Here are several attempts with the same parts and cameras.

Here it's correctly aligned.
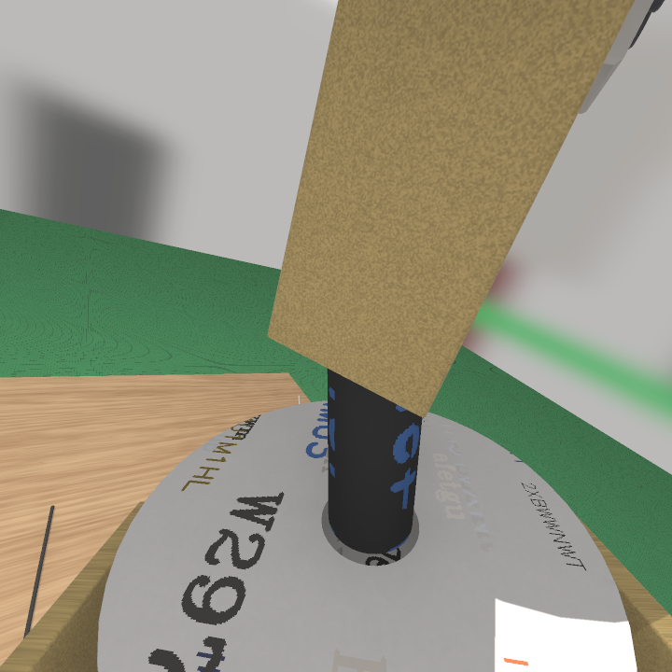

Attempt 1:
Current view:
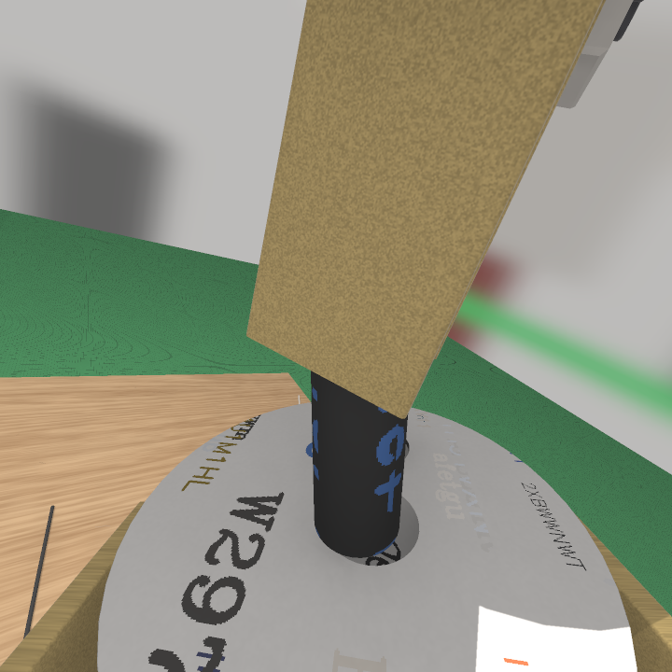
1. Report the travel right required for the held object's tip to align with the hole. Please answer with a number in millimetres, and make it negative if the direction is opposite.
2
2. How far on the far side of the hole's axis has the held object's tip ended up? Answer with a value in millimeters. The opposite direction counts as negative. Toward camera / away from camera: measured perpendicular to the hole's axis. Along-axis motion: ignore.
-1
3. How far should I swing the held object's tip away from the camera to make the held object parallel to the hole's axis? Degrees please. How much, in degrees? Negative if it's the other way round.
0.0
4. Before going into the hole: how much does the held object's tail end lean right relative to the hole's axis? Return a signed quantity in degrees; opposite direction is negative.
0.0
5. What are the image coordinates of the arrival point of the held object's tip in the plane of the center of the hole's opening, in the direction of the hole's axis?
(356, 523)

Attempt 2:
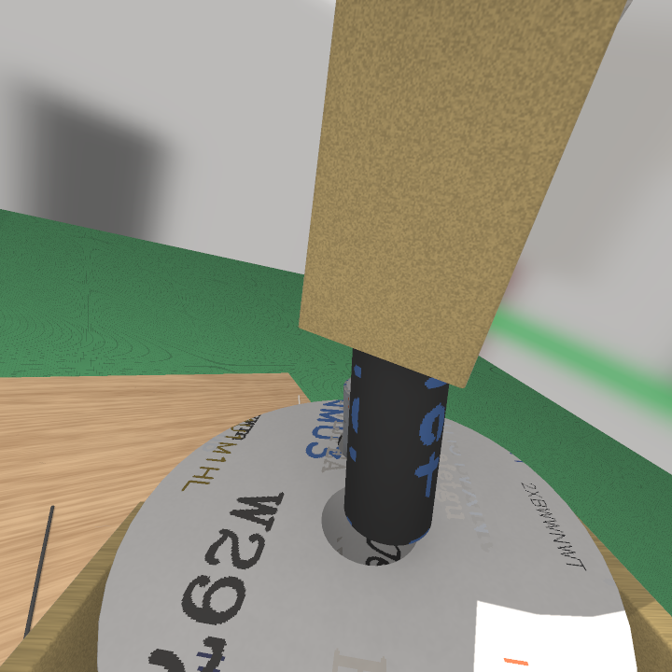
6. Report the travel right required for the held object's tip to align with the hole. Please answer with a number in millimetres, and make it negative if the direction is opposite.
-3
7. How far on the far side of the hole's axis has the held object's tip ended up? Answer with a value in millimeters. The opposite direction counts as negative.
-1
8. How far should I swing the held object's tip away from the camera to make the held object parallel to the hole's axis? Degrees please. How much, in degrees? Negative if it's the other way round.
4.6
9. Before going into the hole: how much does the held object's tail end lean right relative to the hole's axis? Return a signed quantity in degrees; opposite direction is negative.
1.5
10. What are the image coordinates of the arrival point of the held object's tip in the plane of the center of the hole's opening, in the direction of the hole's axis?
(386, 525)

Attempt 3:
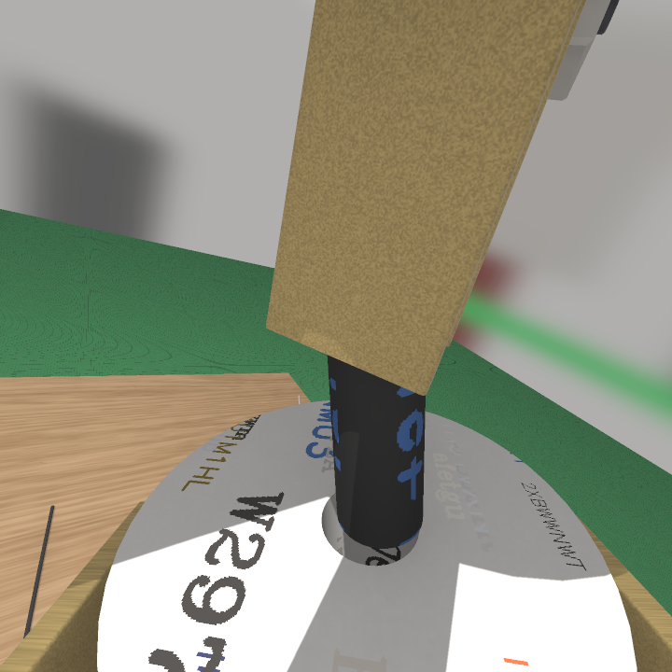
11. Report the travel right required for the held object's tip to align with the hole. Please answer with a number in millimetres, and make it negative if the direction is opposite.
-2
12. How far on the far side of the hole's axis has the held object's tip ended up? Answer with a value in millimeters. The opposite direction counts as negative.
0
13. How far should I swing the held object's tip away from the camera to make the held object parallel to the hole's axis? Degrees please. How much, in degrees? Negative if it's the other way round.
2.0
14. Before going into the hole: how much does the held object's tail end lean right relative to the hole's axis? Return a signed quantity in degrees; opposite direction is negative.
-3.4
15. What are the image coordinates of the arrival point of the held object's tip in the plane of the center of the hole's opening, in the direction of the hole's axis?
(378, 521)

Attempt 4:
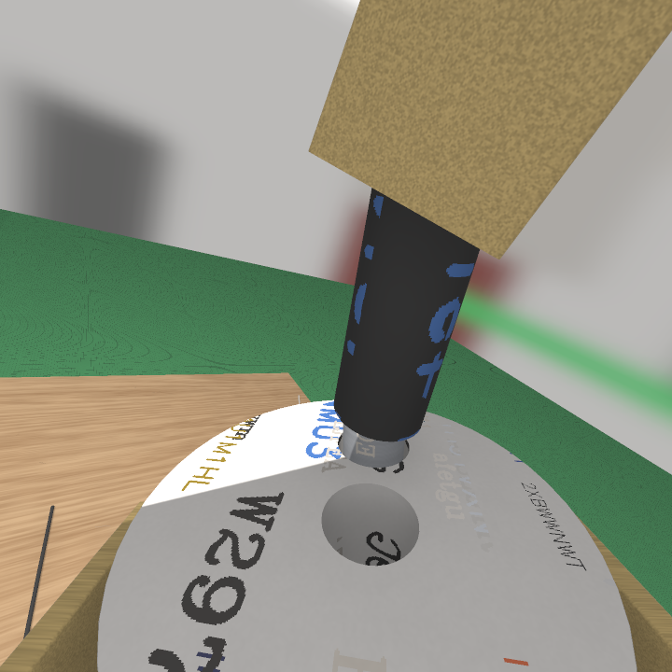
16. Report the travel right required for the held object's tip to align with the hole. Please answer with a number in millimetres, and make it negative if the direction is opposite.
0
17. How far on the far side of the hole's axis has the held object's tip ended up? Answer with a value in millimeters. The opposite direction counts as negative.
2
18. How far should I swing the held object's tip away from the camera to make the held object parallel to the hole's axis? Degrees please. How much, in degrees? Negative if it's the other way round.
-6.6
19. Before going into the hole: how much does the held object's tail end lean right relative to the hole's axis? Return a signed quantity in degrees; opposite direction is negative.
9.3
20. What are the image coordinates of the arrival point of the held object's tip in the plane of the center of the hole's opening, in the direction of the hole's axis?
(372, 508)

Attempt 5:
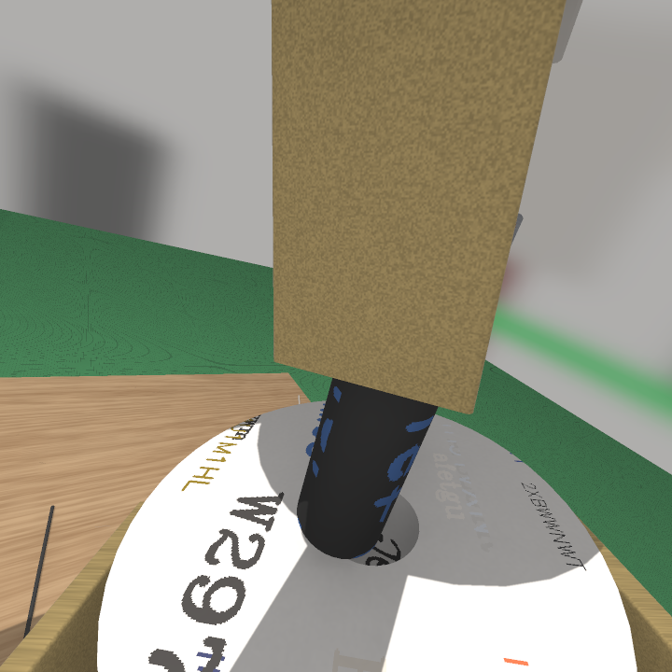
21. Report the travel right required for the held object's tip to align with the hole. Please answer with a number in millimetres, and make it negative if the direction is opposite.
5
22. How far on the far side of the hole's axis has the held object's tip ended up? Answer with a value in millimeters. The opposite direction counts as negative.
-2
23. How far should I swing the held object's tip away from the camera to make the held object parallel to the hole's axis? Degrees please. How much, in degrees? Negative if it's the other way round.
-5.4
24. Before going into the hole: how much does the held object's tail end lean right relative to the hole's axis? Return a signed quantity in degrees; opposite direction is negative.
14.1
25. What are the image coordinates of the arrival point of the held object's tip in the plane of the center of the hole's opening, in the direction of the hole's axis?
(338, 526)

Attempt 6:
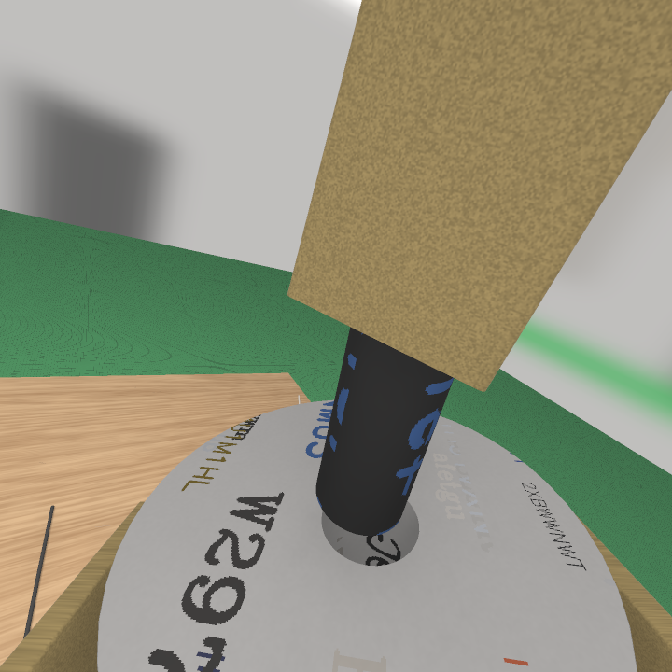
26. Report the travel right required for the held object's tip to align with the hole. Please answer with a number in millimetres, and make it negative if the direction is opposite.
2
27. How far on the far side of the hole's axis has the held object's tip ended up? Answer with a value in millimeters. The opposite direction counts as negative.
-2
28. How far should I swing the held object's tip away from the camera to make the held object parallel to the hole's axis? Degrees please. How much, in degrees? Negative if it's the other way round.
-4.9
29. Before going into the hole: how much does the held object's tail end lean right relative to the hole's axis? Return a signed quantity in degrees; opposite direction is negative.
10.9
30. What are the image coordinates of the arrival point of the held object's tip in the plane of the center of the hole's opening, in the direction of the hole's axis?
(358, 526)

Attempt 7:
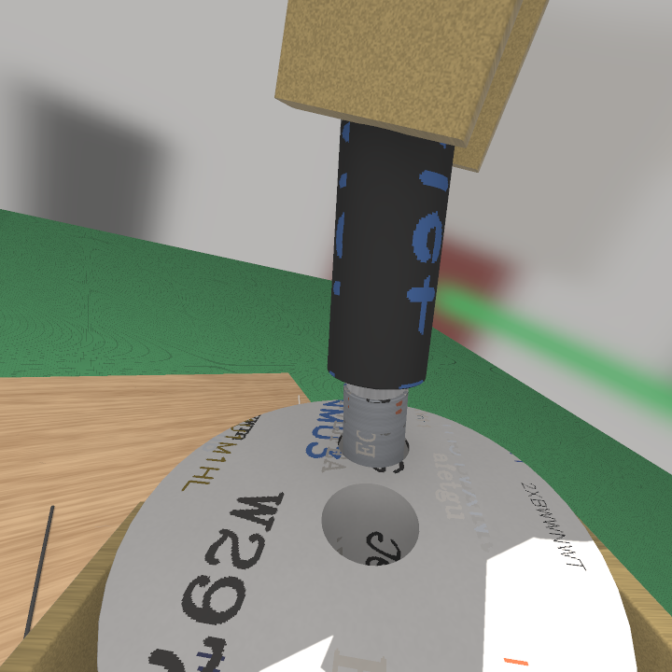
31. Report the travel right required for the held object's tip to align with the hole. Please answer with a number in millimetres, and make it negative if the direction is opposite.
0
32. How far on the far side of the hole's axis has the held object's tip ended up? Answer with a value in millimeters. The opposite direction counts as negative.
0
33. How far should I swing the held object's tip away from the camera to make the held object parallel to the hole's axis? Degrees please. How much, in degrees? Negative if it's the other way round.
5.3
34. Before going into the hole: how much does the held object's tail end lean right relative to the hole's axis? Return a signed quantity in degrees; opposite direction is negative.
2.6
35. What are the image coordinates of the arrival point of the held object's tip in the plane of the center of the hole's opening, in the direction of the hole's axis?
(369, 519)
